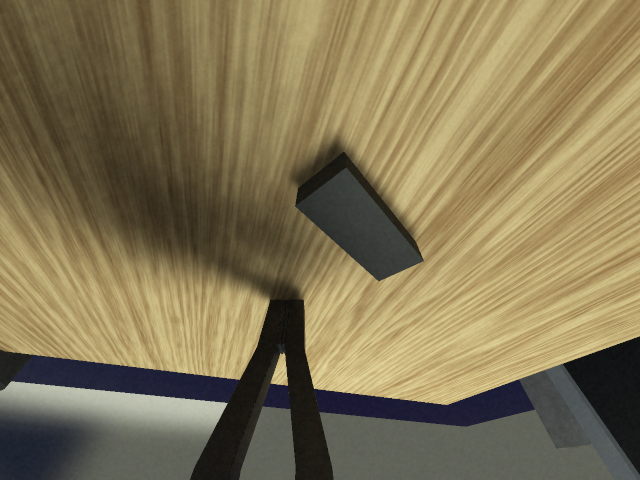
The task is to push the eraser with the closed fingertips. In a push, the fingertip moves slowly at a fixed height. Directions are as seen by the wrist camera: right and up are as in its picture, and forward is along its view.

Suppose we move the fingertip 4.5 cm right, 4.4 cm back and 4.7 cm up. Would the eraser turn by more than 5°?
Yes
